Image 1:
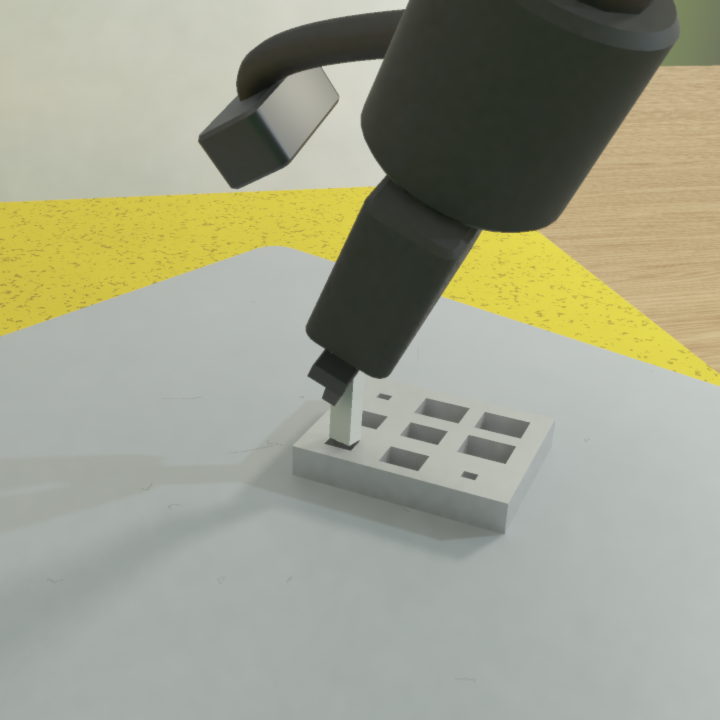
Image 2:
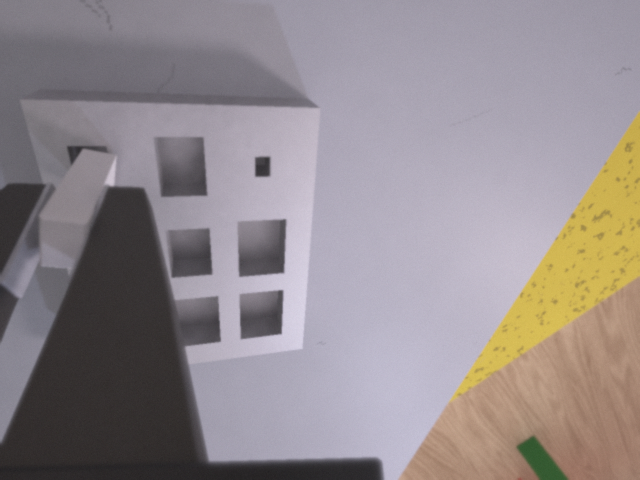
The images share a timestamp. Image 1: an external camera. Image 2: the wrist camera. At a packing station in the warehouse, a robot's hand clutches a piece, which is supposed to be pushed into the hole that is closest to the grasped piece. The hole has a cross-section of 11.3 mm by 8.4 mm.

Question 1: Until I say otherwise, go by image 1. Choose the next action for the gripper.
Twist the piece 13 degrees anticlockwise, as seen from its back end. Shift the piece 1.0 mm to the left and 1.4 mm toward the viewer. Then slide it straight in.

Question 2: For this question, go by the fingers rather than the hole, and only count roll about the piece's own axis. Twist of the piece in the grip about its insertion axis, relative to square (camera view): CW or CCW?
CW

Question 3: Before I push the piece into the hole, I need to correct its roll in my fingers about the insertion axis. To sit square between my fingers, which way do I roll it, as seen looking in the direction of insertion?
Counterclockwise
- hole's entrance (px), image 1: (342, 442)
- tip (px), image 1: (344, 439)
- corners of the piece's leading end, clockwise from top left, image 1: (330, 438), (340, 432), (358, 440), (349, 445)
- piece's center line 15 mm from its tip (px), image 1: (346, 404)
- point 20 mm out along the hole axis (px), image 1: (343, 396)
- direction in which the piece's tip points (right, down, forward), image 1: [-0.06, 0.91, 0.42]
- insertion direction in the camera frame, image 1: [-0.03, 0.90, 0.44]
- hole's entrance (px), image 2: (91, 168)
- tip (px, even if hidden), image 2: (99, 170)
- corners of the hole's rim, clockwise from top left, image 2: (66, 145), (106, 145), (114, 190), (77, 191)
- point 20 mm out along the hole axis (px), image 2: (69, 202)
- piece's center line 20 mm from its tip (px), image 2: (82, 205)
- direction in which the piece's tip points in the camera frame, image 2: [-0.29, -0.50, 0.82]
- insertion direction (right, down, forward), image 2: [-0.26, -0.49, 0.83]
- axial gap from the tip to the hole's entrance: 0.6 mm
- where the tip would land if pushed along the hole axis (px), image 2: (99, 169)
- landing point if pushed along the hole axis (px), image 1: (344, 440)
